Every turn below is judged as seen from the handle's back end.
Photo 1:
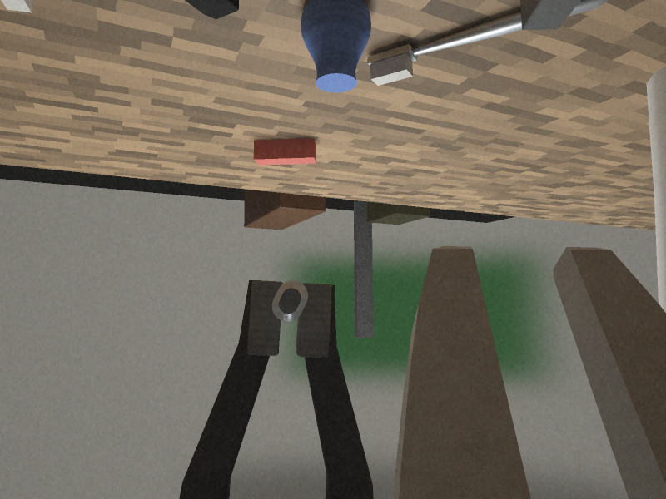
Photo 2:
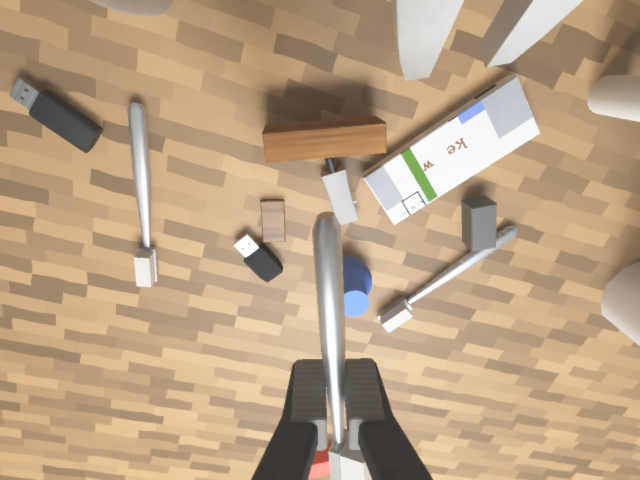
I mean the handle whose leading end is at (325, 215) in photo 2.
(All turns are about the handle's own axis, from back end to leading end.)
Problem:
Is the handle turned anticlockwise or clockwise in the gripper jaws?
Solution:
Anticlockwise
